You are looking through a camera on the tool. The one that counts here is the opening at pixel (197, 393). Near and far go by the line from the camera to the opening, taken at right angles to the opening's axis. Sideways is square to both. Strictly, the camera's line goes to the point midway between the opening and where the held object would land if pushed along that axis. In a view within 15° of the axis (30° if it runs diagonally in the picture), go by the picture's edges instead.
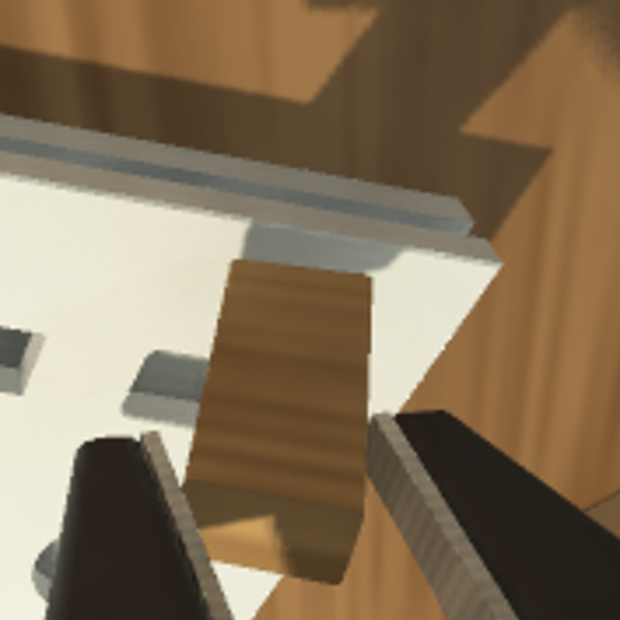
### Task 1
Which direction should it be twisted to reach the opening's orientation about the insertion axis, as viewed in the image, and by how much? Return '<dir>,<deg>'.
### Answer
clockwise,13.9

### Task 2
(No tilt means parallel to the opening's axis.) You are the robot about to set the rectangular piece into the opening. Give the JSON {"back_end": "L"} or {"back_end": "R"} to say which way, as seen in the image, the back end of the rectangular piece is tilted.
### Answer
{"back_end": "L"}

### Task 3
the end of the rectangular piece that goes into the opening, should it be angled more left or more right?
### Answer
left

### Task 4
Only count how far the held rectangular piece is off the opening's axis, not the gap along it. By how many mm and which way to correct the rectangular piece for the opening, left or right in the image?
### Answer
12.2 mm left

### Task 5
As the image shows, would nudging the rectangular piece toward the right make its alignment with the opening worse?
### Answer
Yes

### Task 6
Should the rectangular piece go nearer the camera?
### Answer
No

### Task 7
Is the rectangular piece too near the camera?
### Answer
Yes

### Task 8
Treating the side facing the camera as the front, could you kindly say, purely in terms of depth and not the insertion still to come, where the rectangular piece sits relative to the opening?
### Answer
In front of it

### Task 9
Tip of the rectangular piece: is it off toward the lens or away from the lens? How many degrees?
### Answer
Away from the lens, 12.2°

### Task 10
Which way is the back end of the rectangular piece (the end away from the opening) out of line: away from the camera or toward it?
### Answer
Toward it

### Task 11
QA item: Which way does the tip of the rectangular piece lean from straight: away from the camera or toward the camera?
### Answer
The tip leans 12.2° away from the camera.
